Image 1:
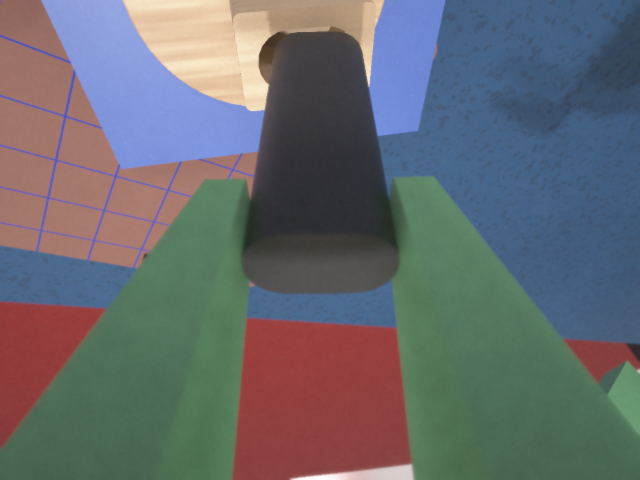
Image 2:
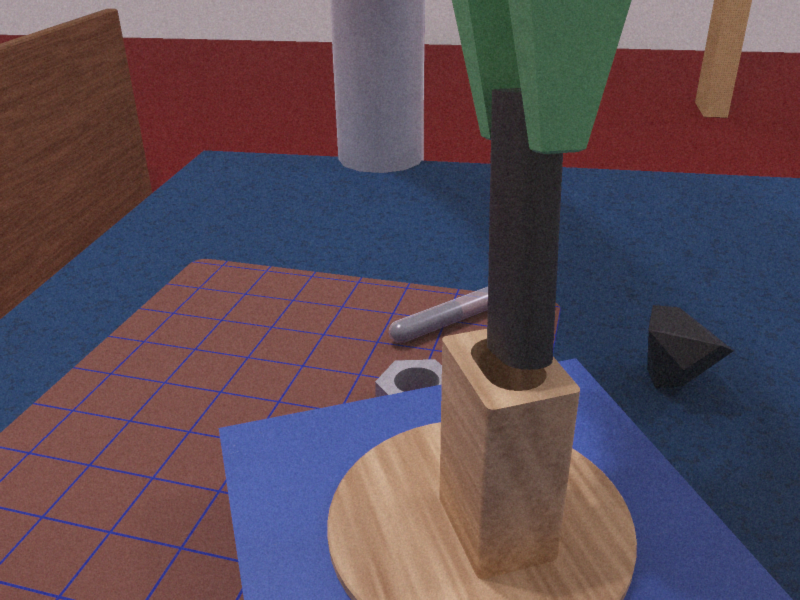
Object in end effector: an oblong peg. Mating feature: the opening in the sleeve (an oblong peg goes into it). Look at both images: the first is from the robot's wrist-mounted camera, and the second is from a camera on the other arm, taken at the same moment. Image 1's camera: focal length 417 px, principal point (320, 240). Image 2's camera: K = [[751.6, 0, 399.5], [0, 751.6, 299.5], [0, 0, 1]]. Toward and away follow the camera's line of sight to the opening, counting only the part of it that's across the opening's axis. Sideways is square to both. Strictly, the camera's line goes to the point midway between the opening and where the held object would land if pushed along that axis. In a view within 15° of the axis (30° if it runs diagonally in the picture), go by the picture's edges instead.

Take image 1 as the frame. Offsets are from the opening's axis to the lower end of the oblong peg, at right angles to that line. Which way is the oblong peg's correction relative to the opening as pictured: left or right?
Left
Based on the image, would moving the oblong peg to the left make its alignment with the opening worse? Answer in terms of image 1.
No
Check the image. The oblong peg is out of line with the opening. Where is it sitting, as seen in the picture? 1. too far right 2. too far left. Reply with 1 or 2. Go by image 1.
1
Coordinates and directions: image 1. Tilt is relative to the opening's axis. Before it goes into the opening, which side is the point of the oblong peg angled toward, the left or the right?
It's angled toward the right.
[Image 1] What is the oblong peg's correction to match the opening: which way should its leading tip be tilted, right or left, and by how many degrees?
Left, 9 degrees
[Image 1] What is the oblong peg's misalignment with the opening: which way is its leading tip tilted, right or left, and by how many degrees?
Right, 9 degrees
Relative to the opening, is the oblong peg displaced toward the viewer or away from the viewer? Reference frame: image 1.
Toward the viewer
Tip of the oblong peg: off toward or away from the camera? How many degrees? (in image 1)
Away, 7°
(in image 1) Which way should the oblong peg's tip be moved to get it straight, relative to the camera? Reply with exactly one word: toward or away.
toward
